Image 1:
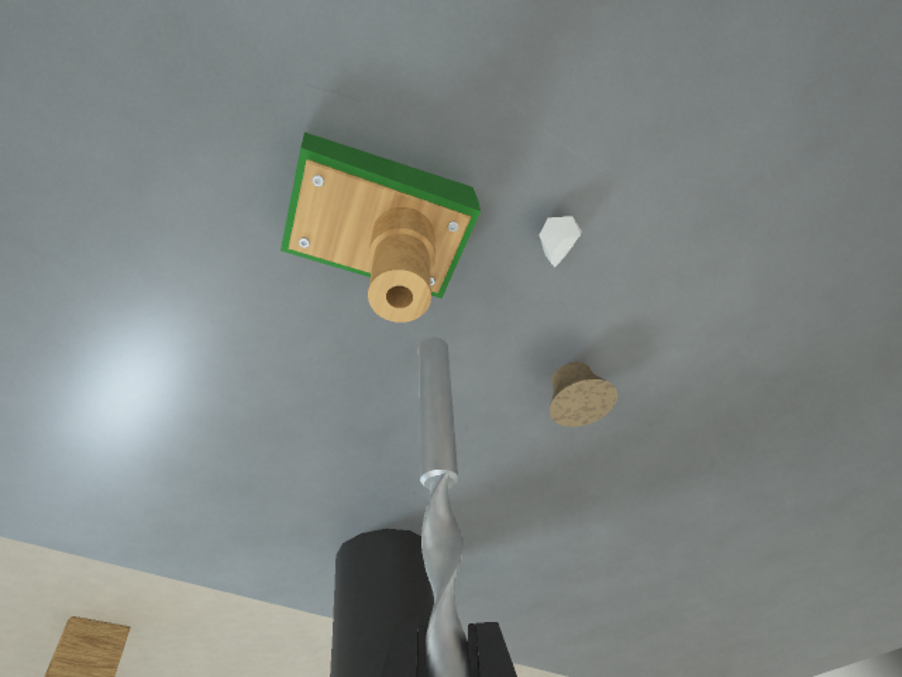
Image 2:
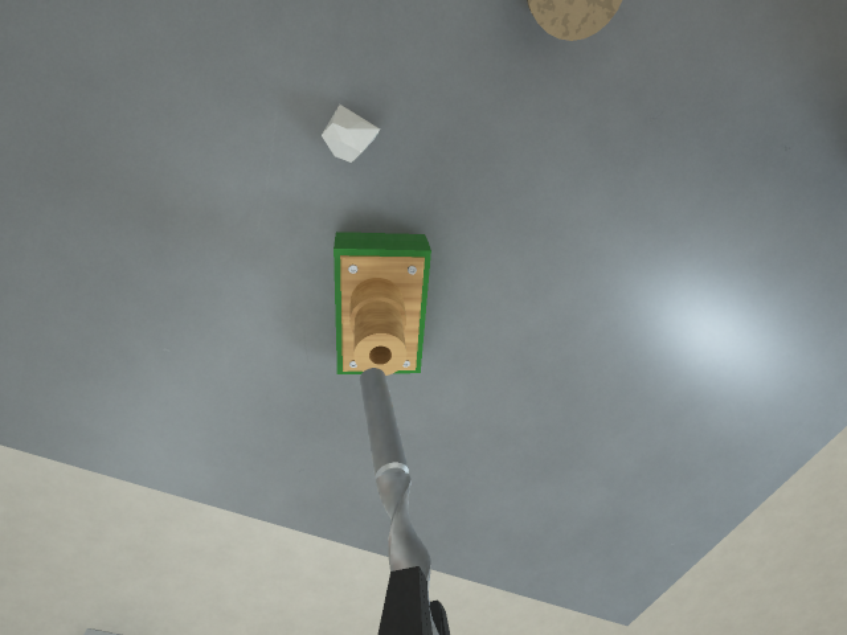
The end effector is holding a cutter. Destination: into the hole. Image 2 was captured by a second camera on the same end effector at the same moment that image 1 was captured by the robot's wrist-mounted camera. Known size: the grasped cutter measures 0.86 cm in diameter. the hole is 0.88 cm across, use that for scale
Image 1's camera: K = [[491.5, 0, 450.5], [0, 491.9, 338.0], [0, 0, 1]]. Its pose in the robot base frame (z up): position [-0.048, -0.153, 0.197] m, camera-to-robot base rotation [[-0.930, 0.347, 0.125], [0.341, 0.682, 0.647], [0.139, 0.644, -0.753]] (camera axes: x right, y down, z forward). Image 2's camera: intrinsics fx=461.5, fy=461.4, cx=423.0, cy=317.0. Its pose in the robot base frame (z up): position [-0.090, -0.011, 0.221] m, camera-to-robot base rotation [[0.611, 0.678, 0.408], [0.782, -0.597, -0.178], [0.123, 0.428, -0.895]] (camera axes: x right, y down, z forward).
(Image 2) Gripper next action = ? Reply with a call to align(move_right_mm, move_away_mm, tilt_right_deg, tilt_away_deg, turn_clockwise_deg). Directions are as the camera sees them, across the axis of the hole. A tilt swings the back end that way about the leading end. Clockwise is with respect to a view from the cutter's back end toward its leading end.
align(3.2, 9.9, -6, 3, 0)
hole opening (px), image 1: (399, 297)
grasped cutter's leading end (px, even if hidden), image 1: (433, 346)
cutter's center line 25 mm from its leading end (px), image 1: (436, 417)
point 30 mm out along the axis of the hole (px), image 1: (395, 357)
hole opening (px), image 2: (380, 355)
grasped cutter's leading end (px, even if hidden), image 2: (372, 377)
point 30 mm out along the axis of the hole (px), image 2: (383, 408)
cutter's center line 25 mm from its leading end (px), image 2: (382, 428)
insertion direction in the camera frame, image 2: [-0.12, -0.52, 0.85]
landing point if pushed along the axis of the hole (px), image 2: (370, 334)
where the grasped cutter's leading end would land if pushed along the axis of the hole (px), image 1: (431, 296)
